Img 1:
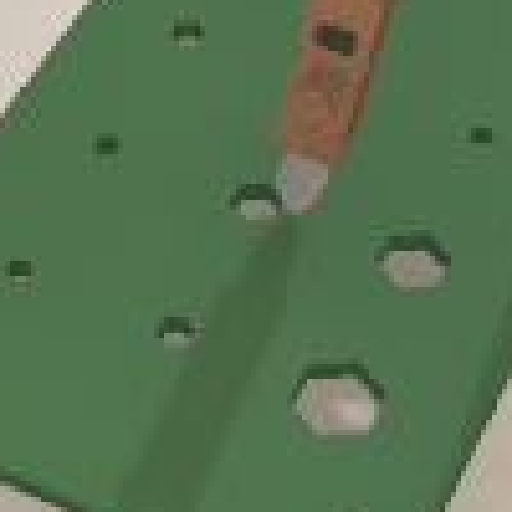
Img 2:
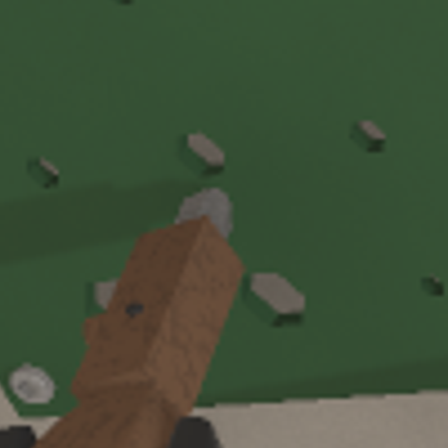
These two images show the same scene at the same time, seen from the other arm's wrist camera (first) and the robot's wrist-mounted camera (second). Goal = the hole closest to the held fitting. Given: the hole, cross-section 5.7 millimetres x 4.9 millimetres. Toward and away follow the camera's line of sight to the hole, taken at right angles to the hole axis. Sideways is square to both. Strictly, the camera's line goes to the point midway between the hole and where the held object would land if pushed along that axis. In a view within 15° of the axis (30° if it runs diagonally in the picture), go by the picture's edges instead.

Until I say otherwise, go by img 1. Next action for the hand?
Tilt the held fitting's rear end 10 deg left and 8 deg towards the camera, pivoting on its tip. Twist it 6 deg clockwise, as seen from its rear end. Shift the held fitting 4.0 mm left and 1.4 mm away from the camera. Then slide it straight in.
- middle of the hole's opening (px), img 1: [257, 201]
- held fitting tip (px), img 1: [294, 205]
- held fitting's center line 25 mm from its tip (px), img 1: [350, 8]
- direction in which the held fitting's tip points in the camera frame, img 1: [-0.18, 0.65, 0.74]
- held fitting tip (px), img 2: [215, 196]
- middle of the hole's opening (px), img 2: [200, 155]
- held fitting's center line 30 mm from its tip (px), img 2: [135, 389]
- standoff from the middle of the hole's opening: 1.1 mm
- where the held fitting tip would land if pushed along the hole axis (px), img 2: [220, 190]
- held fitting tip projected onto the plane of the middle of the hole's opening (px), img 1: [294, 212]
